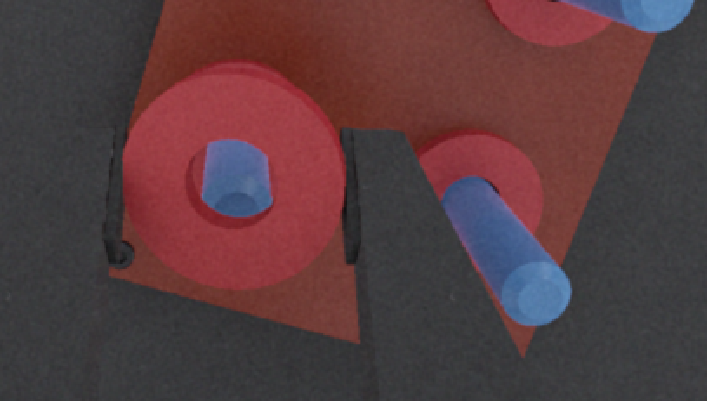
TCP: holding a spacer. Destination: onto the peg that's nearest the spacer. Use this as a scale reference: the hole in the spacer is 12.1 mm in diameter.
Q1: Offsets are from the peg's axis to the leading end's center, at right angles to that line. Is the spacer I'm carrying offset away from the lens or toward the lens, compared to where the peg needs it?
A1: It's offset toward the lens.
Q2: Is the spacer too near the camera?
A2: Yes
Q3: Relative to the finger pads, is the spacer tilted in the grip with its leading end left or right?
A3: Right
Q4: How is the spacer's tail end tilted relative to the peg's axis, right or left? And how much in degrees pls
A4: Left, 10°
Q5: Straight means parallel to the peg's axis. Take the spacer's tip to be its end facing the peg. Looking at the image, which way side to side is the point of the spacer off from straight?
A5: Right
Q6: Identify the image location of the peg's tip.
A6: (236, 213)
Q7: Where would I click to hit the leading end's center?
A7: (237, 174)
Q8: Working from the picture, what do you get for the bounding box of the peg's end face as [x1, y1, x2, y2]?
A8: [213, 192, 259, 235]
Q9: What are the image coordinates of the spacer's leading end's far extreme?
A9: (237, 275)
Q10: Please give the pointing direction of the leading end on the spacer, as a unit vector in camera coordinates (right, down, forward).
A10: [0.13, -0.24, 0.96]
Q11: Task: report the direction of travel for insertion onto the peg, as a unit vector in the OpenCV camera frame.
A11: [-0.04, -0.23, 0.97]
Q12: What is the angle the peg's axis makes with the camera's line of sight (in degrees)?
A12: 20°
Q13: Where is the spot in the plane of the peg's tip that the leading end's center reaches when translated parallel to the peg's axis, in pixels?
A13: (237, 148)
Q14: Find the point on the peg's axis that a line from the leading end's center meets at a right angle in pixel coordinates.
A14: (236, 245)
